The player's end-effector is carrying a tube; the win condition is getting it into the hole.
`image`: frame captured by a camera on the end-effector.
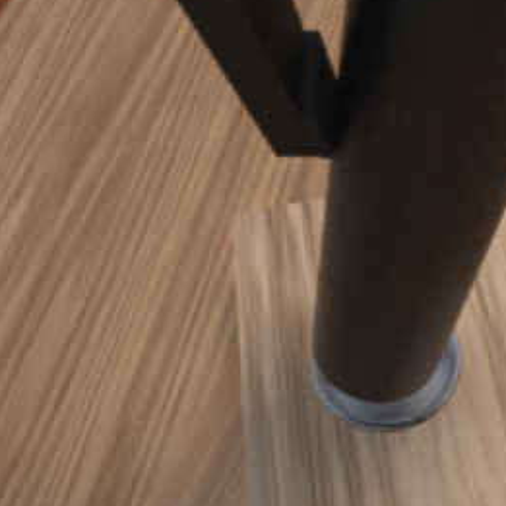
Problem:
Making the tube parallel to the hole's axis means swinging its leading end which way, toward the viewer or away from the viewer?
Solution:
Toward
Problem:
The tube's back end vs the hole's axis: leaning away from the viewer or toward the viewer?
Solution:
Toward
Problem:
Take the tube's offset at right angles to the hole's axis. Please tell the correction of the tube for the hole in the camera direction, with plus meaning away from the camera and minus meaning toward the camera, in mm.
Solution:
+7.1 mm
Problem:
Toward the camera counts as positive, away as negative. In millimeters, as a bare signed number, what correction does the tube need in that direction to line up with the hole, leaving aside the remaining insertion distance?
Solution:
-7.1
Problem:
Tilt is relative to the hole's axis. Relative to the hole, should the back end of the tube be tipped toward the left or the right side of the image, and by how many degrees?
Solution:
Toward the left side, 12.2 degrees
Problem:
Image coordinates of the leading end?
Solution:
(377, 341)
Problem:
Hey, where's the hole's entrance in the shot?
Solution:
(386, 357)
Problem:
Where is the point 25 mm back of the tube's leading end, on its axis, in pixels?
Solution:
(390, 292)
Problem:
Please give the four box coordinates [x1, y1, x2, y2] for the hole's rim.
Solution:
[322, 302, 449, 417]
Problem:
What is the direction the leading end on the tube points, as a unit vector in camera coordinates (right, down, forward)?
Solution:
[-0.16, 0.55, 0.82]
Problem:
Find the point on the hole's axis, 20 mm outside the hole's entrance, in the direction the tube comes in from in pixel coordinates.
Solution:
(379, 323)
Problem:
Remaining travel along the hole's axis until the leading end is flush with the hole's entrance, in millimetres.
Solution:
23.2 mm
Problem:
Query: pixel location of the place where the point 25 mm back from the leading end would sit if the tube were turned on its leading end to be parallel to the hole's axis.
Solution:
(366, 291)
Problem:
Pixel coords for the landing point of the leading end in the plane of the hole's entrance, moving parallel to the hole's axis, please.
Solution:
(385, 380)
